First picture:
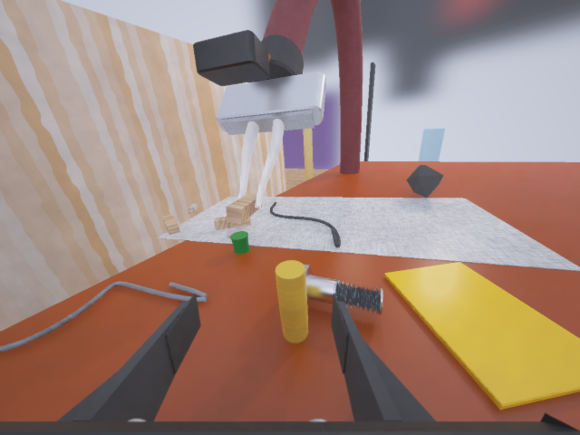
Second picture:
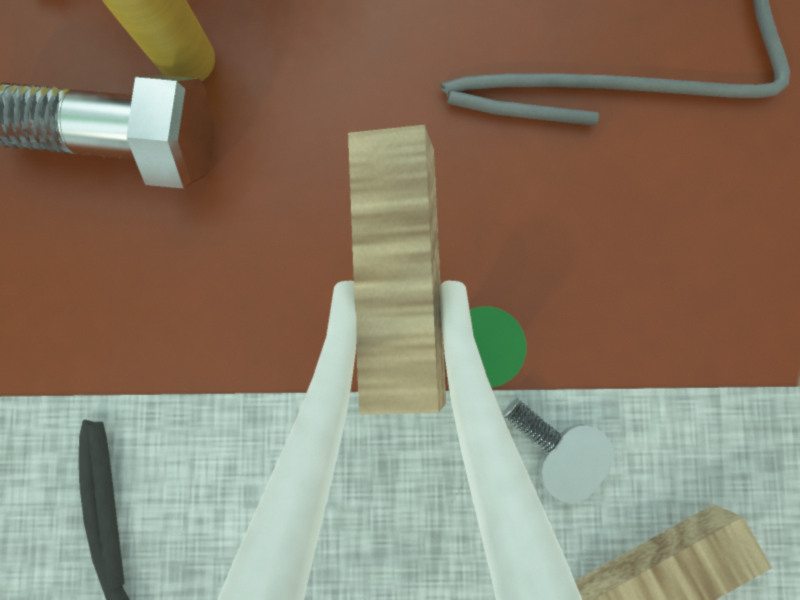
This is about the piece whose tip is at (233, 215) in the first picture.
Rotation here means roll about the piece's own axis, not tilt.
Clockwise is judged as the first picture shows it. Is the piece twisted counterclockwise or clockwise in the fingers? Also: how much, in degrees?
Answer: 10 degrees clockwise

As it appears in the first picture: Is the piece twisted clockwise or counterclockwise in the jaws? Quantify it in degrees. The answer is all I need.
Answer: 10 degrees clockwise

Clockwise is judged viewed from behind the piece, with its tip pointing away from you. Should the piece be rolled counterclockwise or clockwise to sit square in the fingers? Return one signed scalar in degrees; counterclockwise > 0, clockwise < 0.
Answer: -10
